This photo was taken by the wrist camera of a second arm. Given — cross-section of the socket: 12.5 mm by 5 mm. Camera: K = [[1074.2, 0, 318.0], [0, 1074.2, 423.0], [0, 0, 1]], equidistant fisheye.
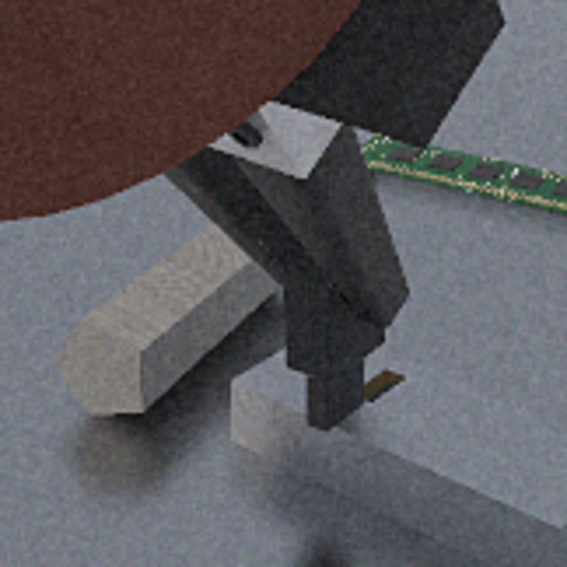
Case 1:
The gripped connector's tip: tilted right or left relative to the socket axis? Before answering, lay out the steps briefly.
Tip at (335, 415)
20 mm back along its center line: (336, 314)
If it were straight, that would be at (343, 316)
The difference has a component of 7.1 px left
At about 5.89 px/mm, that's 7.1 / 5.89 = 1.2 mm
Its upper end leans asin(1.2 / 20) = 3° that way, so its tip points right
Answer: right
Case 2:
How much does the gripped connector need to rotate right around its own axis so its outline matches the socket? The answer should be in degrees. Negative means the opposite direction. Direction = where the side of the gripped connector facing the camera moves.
-1
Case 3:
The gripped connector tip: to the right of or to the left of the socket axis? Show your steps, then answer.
Tip at (335, 415), socket at (378, 386)
Gap along the axis ≈ 0.4 mm
Pushed straight in, it lands at (335, 416)
Its miss has a component of 39.9 px left
Scale that way ≈ 5.44 px/mm
Offset = 39.9 / 5.44 = 7.3 mm
Answer: left
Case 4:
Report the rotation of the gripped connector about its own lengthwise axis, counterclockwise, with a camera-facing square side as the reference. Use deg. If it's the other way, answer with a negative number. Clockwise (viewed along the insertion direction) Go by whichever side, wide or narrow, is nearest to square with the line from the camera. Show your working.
Across its tip, its midline runs from (325, 411) to (346, 418)
Square to the camera, that would run from (323, 415) to (348, 415)
So it's rolled about 34° clockwise
Answer: -34
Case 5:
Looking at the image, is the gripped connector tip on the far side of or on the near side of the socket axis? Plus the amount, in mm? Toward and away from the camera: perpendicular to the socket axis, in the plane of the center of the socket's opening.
11.9 mm to the near side
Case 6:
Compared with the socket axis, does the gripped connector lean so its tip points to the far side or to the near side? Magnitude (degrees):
2° to the near side
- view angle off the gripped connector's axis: 59°
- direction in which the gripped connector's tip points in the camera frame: [0.00, 0.85, 0.52]
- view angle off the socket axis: 59°
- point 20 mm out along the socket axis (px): (387, 291)
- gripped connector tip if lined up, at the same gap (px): (378, 384)
